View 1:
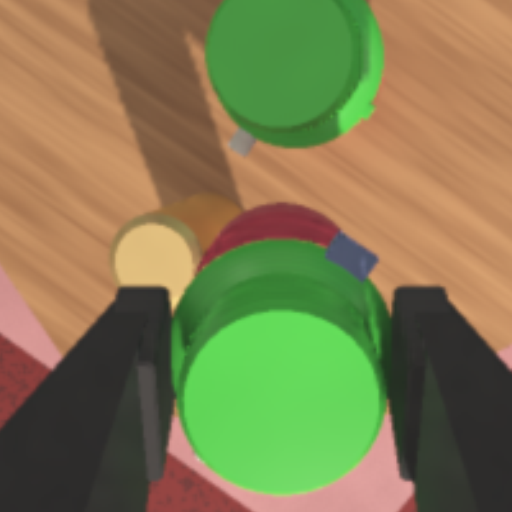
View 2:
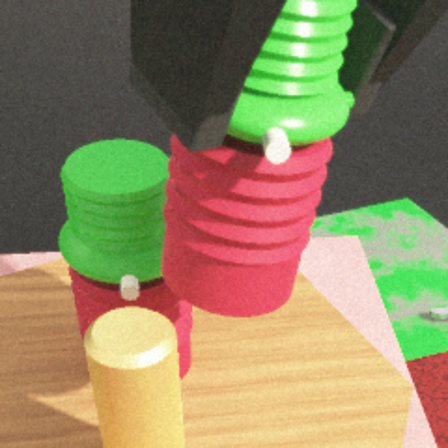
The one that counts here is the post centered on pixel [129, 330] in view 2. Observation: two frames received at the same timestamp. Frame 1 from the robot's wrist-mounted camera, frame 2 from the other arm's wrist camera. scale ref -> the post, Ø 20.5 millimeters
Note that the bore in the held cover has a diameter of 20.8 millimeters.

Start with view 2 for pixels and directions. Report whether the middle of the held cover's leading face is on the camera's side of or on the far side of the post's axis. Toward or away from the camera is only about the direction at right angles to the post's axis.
Far side

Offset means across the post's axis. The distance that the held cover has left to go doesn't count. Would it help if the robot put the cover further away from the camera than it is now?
No

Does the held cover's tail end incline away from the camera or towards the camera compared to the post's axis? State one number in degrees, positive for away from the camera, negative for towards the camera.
1

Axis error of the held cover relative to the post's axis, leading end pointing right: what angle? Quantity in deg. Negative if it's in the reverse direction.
-9

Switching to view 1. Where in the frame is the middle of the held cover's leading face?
(281, 280)

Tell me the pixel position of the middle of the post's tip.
(153, 264)

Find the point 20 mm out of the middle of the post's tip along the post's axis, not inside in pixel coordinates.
(124, 280)

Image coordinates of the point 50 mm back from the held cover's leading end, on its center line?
(281, 362)

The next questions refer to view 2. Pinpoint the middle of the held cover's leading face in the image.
(227, 276)

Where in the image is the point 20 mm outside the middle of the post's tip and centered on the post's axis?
(119, 256)

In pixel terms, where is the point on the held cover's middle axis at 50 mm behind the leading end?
(266, 66)

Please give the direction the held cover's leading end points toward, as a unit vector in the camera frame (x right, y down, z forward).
[-0.22, 0.70, 0.68]

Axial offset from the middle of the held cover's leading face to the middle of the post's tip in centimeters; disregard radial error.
0.3 cm

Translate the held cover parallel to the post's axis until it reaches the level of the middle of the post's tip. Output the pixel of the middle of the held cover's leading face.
(227, 286)

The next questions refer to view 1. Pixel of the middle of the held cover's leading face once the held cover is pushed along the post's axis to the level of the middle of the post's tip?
(283, 277)

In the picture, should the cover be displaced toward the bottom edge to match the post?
No

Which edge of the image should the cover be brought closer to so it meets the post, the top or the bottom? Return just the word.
top
